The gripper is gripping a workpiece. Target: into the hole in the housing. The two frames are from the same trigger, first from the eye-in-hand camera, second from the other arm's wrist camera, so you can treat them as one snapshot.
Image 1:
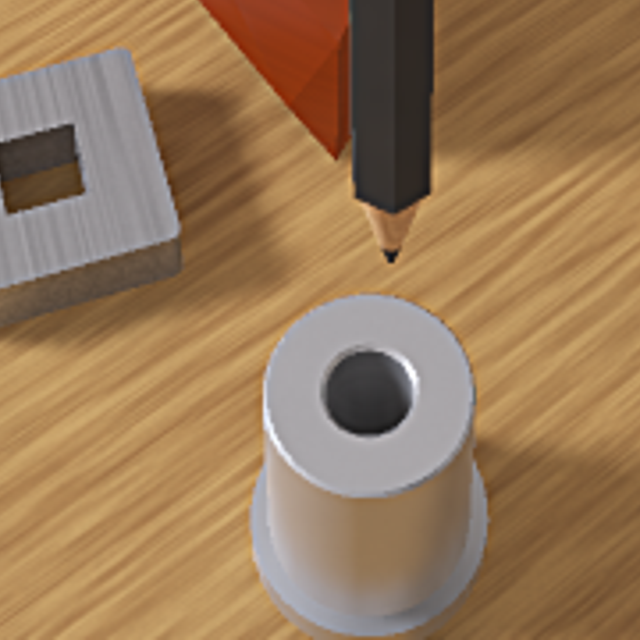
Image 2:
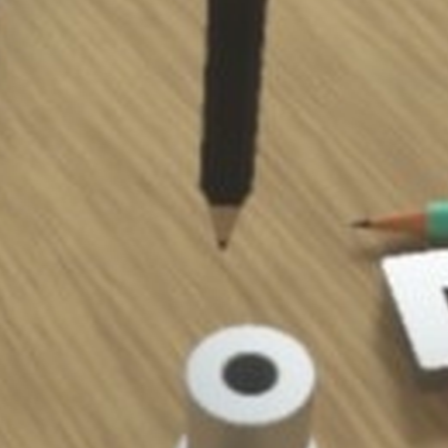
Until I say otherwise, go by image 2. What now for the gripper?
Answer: Swing the workpiece's back end 2° to the left, pivoting on its lower end. Move the workpiece 5.0 mm to the right and 1.7 mm further from the camera. Then guide it straight in.
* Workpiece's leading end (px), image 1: (391, 259)
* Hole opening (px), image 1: (369, 390)
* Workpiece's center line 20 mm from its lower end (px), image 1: (391, 125)
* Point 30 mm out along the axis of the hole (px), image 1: (369, 224)
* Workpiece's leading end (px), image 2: (222, 249)
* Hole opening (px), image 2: (250, 373)
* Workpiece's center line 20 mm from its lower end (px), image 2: (228, 153)
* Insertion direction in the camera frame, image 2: [0.02, 0.57, 0.82]
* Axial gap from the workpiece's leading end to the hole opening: 31.8 mm
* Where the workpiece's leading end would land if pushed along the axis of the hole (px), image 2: (220, 380)
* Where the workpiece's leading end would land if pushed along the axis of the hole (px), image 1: (389, 435)
